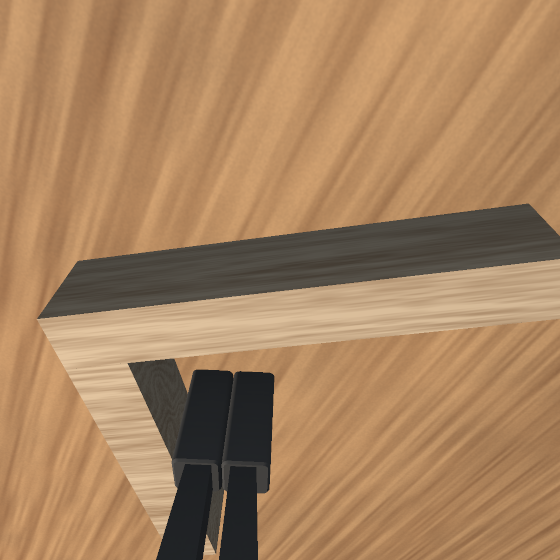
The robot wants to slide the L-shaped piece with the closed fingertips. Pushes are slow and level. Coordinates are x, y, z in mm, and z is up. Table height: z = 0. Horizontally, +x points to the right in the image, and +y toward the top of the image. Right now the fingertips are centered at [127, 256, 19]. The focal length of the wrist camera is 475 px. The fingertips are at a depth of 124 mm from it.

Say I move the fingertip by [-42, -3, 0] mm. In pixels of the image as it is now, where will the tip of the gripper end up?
[75, 389]

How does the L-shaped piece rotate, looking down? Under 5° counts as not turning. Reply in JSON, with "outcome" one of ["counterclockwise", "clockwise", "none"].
{"outcome": "none"}
